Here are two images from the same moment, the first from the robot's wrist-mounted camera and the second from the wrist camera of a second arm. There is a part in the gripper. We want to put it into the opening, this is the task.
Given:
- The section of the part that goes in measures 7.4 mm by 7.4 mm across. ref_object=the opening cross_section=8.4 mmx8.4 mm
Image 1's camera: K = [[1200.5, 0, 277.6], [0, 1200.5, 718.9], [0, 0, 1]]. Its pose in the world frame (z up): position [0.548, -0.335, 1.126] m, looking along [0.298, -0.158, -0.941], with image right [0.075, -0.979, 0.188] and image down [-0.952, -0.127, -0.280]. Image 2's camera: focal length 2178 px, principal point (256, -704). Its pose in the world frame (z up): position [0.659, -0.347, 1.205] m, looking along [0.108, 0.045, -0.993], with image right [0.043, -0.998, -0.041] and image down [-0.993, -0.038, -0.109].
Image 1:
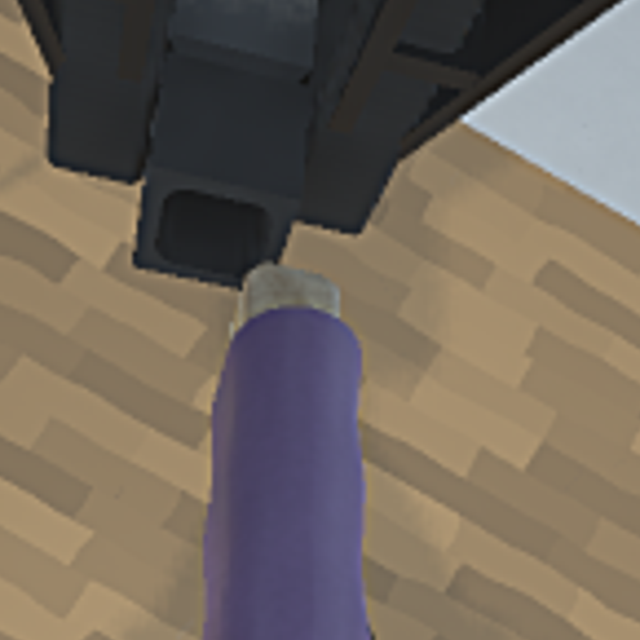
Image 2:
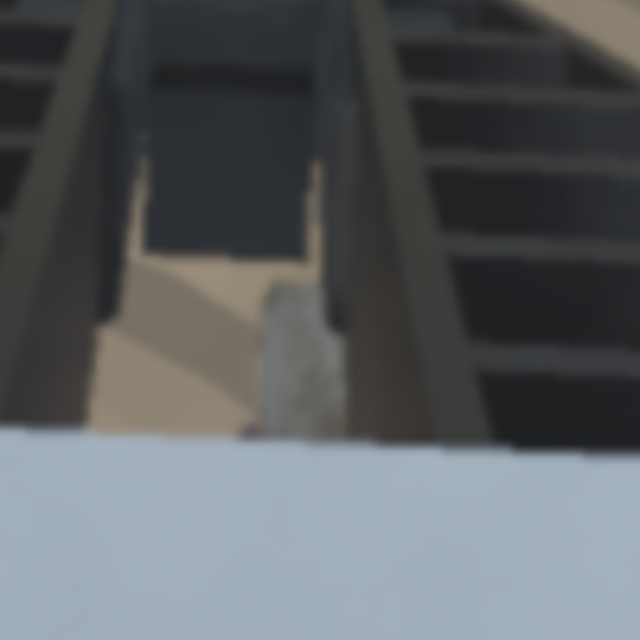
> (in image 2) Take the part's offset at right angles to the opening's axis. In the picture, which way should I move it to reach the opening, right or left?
left
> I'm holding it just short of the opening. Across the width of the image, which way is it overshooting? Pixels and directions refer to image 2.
To the right.
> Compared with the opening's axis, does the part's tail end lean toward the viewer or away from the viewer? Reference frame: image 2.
toward
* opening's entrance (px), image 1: (212, 235)
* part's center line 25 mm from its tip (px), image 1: (281, 555)
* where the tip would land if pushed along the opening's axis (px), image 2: (315, 234)
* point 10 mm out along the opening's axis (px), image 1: (201, 345)
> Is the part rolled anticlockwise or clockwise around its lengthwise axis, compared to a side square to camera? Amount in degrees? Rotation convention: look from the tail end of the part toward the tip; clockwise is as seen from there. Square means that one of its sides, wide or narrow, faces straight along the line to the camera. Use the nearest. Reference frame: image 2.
Can't tell exactly from this view: somewhere between 16° clockwise and 13° anticlockwise. I'd look again from closer, or from another side.
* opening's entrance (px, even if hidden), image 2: (225, 235)
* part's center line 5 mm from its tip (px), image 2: (312, 363)
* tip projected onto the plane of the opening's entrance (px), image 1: (288, 263)
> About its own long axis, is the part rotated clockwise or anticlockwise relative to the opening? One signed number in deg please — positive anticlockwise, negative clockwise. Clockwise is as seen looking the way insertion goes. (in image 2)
-1
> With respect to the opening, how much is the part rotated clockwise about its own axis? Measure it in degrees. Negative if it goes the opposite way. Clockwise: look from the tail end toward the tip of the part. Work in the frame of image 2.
1
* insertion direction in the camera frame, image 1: [0.07, -0.95, 0.32]
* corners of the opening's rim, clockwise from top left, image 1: (166, 184), (278, 209), (254, 281), (151, 259)
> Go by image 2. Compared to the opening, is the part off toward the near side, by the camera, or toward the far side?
Toward the far side, 1.4 mm.
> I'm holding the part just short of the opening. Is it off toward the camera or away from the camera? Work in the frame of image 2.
It's off away from the camera.
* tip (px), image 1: (285, 298)
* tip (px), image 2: (313, 283)
